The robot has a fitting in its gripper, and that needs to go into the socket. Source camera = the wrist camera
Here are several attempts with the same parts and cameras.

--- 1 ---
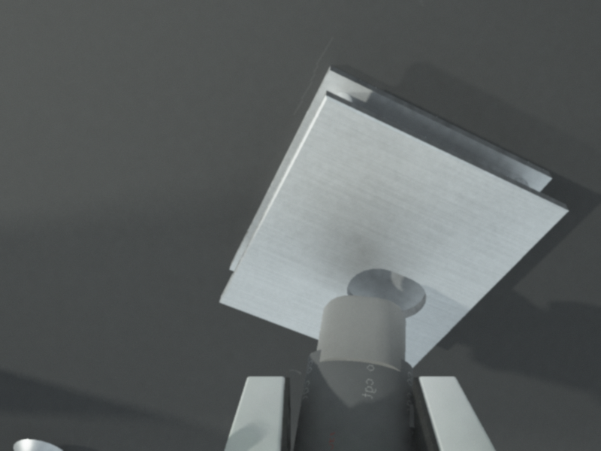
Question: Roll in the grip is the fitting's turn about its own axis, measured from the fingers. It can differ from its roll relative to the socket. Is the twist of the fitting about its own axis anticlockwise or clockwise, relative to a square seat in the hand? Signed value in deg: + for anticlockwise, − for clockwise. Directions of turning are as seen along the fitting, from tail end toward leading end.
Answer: +2
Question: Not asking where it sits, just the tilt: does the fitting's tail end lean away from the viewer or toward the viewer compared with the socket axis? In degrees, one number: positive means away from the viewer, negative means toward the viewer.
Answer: +7
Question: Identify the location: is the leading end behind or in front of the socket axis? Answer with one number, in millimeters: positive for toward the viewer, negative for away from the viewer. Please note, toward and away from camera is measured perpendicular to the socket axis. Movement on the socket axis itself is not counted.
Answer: +3
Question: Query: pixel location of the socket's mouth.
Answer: (386, 294)
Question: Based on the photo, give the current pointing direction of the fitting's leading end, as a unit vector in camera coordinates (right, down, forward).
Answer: [0.15, -0.70, 0.70]

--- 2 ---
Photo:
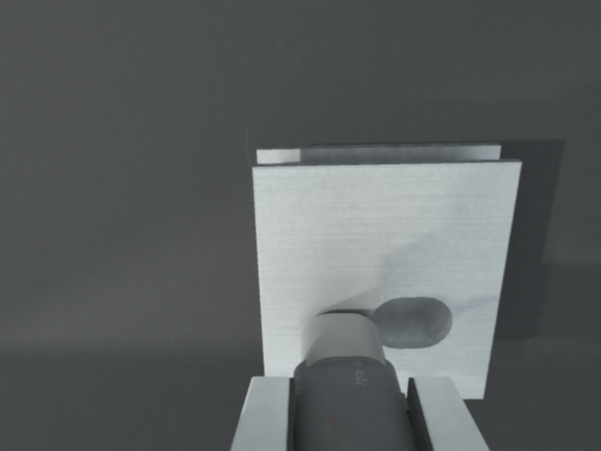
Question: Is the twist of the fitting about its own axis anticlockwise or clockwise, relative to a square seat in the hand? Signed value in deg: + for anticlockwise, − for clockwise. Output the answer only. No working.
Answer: 0
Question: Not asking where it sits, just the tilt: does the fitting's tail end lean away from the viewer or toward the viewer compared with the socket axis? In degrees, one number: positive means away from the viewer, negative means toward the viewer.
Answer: 0
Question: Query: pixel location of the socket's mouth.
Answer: (411, 323)
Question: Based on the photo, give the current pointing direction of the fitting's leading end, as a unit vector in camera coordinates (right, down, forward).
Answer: [-0.03, -0.42, 0.91]

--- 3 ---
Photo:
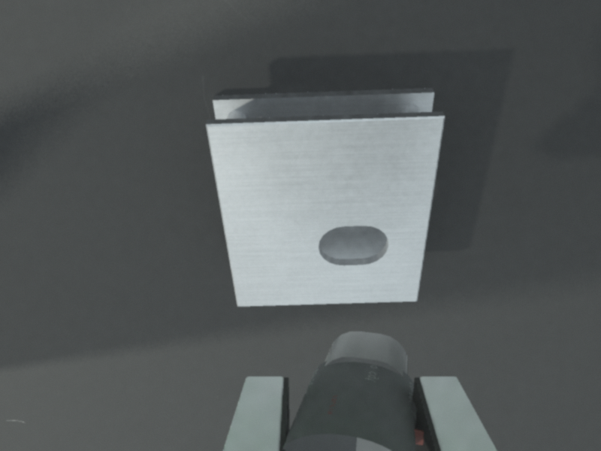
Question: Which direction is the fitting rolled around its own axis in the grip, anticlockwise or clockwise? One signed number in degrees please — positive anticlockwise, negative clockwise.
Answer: -3
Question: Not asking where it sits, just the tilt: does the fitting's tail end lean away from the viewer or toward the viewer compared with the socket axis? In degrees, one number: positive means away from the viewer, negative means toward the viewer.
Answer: -31
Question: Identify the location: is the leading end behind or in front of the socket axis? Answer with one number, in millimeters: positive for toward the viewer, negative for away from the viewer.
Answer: -7
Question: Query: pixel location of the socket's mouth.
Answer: (353, 246)
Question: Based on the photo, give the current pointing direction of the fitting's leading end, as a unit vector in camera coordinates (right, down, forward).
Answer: [0.20, -0.16, 0.97]

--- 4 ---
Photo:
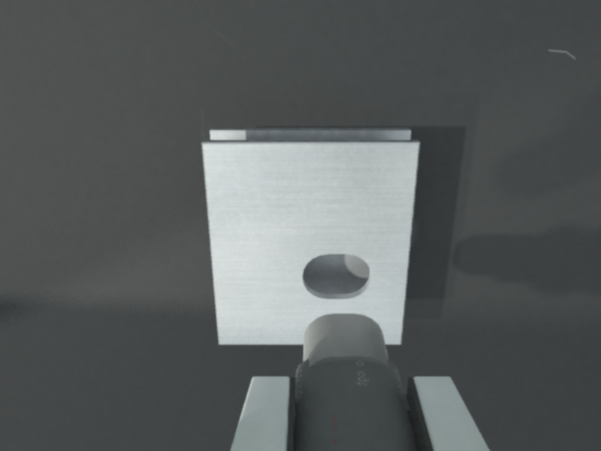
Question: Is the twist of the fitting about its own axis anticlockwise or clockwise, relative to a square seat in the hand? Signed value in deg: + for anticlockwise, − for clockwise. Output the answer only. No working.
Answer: 0
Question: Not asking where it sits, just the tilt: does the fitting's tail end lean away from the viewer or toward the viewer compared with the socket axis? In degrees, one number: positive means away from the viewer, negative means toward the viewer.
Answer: 0
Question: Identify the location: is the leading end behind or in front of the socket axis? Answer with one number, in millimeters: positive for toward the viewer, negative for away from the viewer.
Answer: 0
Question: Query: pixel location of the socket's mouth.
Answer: (336, 277)
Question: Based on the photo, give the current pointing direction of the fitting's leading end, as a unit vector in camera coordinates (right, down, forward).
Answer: [0.00, -0.41, 0.91]

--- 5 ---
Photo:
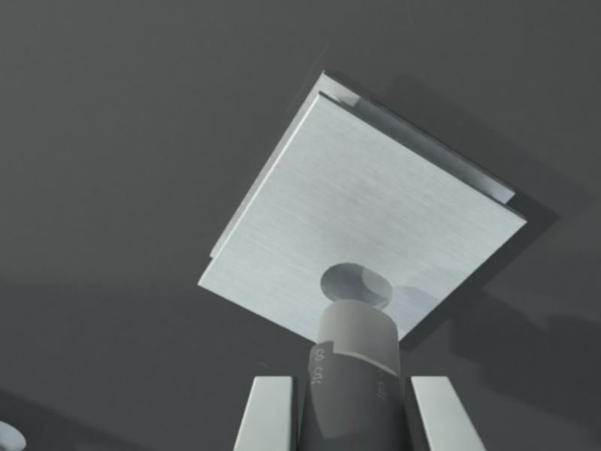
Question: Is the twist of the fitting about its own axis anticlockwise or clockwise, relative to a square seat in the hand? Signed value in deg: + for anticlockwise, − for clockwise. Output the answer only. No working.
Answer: -29
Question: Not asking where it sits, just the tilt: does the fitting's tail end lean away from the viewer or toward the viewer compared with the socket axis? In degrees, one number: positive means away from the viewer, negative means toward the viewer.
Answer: 0
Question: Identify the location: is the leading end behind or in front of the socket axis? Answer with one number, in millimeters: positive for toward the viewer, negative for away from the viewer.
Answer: +3
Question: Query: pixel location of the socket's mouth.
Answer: (356, 289)
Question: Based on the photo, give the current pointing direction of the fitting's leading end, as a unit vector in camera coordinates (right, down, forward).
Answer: [0.11, -0.57, 0.82]

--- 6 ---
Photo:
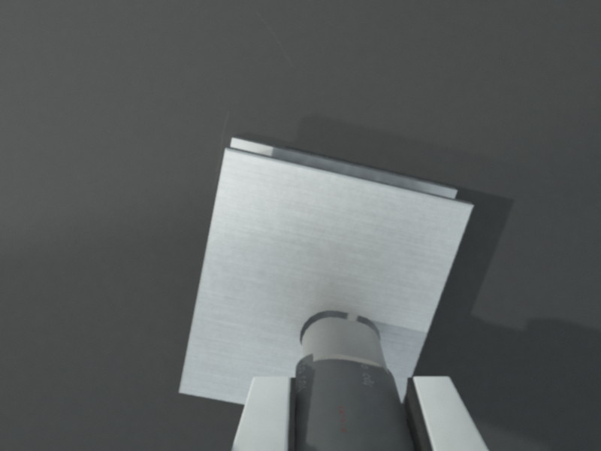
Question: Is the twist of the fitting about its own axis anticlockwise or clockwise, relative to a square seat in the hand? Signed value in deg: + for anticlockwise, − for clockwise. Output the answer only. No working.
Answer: -14
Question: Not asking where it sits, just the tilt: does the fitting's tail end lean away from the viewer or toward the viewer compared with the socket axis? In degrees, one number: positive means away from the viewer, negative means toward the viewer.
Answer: 0
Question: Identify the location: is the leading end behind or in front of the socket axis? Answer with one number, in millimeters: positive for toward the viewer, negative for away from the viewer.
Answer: 0
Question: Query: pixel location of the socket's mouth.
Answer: (340, 339)
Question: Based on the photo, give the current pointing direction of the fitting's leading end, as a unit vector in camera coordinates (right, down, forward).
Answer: [-0.01, -0.34, 0.94]

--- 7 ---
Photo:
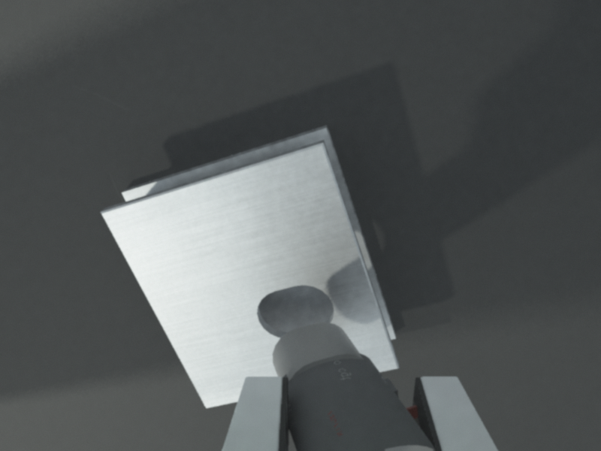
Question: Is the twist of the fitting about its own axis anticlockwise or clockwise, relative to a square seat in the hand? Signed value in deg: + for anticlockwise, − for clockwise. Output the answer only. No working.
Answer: +9
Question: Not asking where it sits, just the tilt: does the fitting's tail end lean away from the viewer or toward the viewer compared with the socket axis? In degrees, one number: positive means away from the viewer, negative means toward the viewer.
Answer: -12
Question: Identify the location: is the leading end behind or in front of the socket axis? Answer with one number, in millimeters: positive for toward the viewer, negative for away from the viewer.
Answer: -4
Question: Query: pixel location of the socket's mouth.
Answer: (295, 312)
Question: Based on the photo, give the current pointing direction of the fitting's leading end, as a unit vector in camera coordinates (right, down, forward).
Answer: [-0.25, -0.27, 0.93]
